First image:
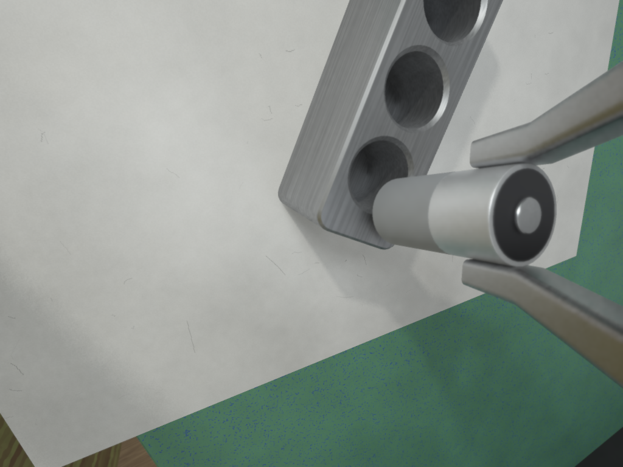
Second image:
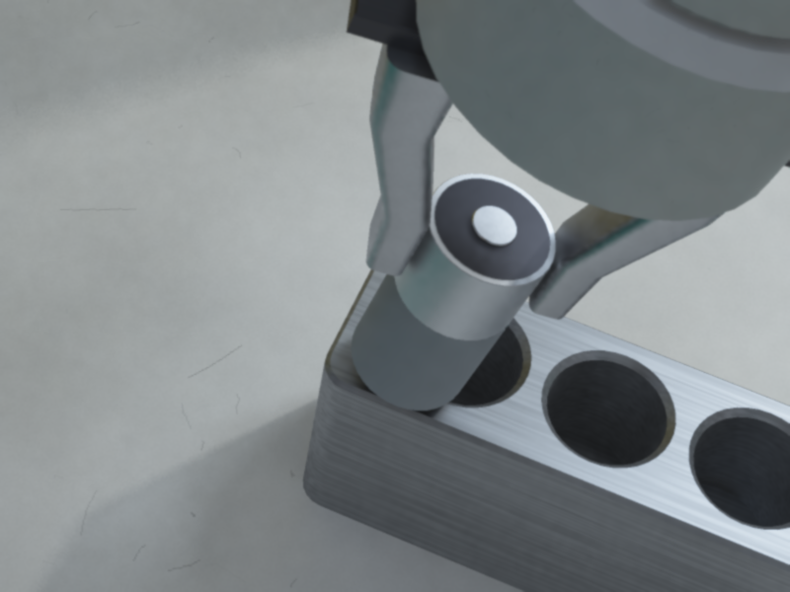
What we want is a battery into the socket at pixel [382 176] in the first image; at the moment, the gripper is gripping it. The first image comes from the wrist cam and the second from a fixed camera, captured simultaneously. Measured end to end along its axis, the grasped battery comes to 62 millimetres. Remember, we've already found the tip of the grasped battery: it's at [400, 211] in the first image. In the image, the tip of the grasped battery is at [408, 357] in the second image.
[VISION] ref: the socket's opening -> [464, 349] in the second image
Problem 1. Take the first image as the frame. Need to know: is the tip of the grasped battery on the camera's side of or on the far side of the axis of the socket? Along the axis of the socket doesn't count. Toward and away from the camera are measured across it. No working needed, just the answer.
Far side
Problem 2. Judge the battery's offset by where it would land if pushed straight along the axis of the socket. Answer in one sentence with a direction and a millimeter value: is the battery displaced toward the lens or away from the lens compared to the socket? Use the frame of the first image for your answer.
It is displaced 12.0 mm away from the lens.
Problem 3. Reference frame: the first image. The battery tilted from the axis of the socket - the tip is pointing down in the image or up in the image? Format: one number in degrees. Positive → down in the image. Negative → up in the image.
11
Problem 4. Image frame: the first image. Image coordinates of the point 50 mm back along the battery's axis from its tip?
[493, 214]
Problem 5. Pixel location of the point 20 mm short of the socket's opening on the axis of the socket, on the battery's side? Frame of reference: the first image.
[408, 181]
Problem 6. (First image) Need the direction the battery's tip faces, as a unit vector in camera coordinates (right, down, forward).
[-0.39, -0.08, 0.92]
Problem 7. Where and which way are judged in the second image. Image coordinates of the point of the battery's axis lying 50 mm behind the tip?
[476, 253]
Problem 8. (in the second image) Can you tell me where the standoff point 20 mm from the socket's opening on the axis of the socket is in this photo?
[478, 308]
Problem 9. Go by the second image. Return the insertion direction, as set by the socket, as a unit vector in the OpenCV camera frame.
[-0.14, 0.58, 0.80]
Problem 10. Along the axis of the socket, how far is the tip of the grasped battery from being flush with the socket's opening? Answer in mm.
6.0 mm
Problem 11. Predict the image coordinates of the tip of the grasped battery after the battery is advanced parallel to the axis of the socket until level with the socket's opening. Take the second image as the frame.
[405, 369]
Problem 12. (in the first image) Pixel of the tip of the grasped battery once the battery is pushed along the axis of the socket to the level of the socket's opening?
[392, 209]
